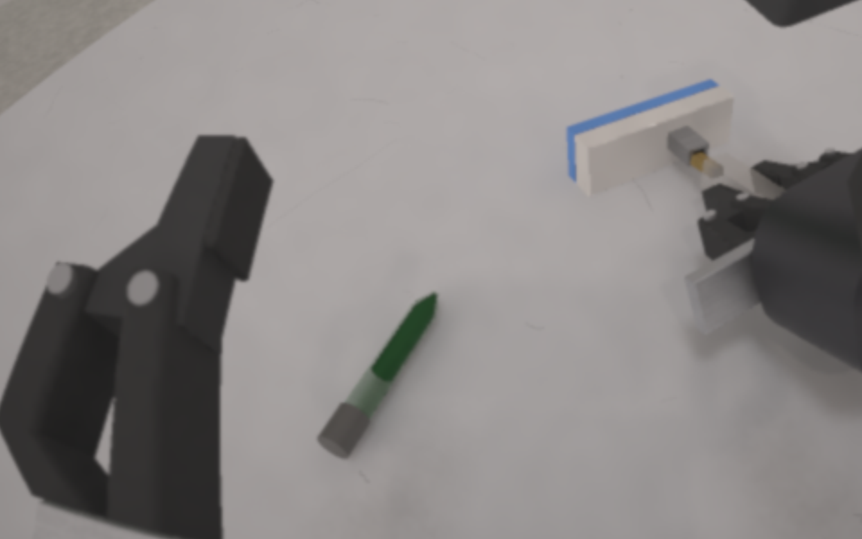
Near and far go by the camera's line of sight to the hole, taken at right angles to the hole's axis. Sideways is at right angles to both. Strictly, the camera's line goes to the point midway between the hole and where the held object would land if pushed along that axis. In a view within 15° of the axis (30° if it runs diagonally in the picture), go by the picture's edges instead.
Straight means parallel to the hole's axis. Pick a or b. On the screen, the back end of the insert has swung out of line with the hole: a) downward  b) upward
b
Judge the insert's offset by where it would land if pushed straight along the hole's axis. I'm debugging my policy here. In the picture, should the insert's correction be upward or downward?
Upward
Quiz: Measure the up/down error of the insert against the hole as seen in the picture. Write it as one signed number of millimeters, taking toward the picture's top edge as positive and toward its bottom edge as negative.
-1.7 mm
